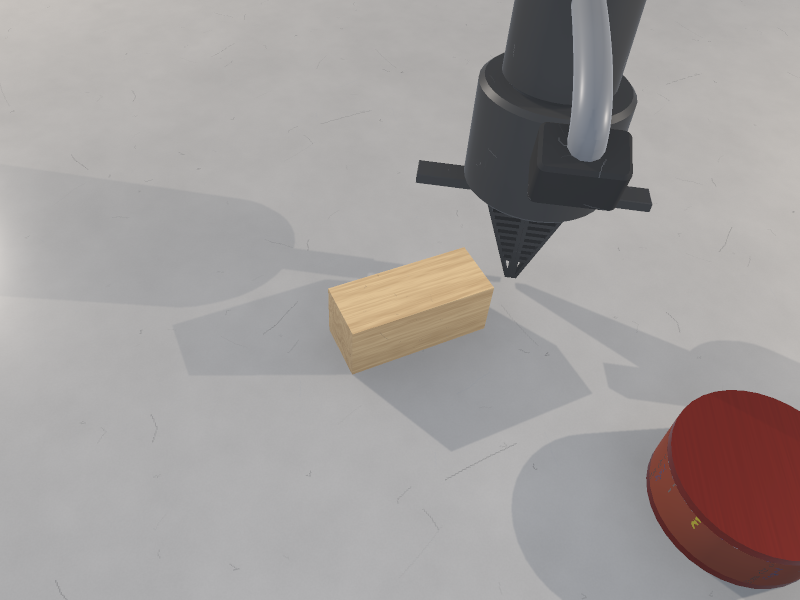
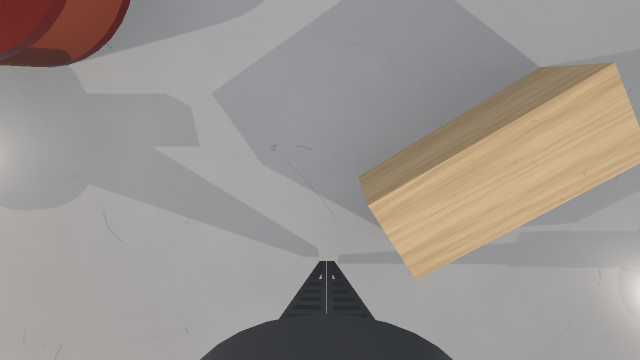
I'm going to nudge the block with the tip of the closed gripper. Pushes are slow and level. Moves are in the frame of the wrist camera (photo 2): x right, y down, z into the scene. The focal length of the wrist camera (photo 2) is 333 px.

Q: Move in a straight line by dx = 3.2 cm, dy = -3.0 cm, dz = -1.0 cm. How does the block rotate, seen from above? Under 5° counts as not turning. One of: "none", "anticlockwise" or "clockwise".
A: none

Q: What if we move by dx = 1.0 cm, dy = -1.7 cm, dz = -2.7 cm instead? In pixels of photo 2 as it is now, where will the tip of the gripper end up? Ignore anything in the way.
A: (353, 238)
